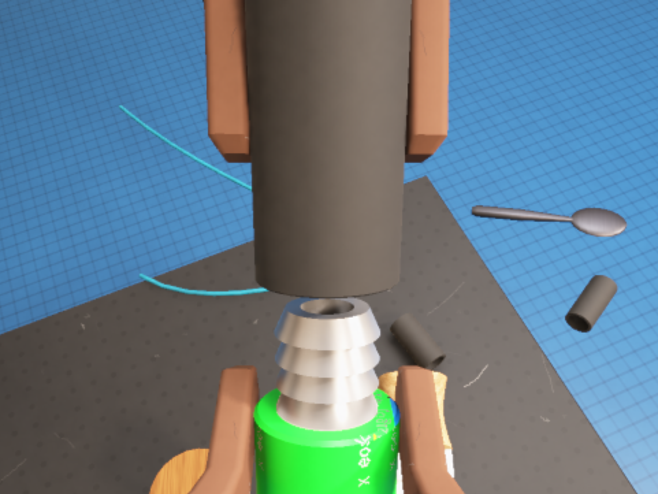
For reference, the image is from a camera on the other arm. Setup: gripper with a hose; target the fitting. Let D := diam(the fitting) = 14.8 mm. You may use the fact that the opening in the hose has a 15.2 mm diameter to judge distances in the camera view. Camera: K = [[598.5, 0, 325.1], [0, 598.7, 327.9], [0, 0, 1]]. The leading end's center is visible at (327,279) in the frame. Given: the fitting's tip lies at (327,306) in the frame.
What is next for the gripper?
It's lined up and straight, so slide it straight on.
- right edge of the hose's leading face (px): (398,279)
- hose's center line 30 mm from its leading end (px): (328,34)
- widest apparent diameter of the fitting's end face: 84 px
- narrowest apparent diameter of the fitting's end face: 24 px
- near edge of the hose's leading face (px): (327,299)
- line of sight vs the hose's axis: 76 degrees
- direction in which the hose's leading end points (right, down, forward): [0.00, 0.95, 0.33]
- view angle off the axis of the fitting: 73 degrees
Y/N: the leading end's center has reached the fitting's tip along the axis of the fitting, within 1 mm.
no
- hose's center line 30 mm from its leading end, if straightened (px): (328,34)
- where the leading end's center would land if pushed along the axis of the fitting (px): (327,306)
